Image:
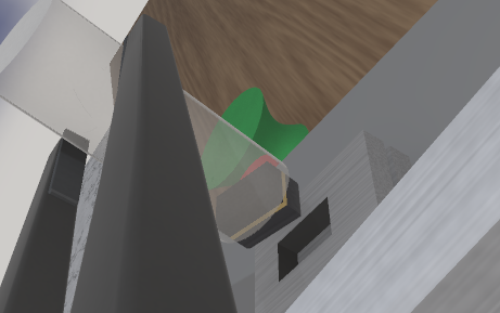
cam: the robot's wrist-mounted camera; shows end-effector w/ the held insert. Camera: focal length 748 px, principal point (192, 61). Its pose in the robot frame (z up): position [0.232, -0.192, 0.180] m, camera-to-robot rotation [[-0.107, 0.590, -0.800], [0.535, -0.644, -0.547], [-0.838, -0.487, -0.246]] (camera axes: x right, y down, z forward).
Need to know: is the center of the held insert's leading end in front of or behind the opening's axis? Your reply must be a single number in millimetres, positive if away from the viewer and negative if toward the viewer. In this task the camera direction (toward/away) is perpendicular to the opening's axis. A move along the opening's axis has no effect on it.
4

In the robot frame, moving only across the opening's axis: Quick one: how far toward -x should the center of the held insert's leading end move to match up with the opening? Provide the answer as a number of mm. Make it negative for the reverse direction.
-4

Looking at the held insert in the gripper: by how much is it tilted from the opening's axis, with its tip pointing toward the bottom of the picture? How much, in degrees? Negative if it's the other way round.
5

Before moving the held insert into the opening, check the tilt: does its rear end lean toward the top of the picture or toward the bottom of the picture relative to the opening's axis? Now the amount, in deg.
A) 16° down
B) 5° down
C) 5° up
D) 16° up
C

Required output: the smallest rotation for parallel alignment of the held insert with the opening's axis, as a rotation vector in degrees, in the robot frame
[10, -3, 0]

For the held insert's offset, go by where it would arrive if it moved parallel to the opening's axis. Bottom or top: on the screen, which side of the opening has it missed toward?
top

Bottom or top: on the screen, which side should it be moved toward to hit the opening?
bottom

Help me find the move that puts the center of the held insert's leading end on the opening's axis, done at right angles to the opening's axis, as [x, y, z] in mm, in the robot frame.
[4.0, 1.8, 0.0]

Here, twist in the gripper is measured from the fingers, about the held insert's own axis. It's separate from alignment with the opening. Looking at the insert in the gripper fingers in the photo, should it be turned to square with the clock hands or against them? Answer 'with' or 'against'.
against

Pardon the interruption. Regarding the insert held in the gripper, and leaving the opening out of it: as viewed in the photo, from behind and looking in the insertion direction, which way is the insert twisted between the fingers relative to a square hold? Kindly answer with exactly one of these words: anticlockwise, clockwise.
clockwise

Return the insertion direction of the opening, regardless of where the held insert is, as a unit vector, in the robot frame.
[0.00, 0.00, -1.00]

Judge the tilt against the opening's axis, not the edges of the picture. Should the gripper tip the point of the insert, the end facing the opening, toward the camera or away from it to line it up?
Toward the camera

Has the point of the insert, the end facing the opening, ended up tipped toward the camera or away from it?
Away from it

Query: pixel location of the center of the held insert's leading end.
(274, 217)

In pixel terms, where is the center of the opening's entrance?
(303, 239)

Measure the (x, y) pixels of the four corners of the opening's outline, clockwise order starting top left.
(277, 243), (327, 196), (331, 234), (278, 282)

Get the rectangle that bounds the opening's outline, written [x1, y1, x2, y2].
[277, 196, 331, 282]

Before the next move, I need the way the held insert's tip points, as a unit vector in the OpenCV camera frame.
[0.74, 0.56, 0.37]

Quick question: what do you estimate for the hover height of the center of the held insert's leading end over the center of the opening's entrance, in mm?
7

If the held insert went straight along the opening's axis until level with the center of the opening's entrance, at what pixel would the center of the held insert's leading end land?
(298, 230)

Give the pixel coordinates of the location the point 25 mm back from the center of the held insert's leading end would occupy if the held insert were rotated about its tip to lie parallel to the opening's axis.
(184, 169)
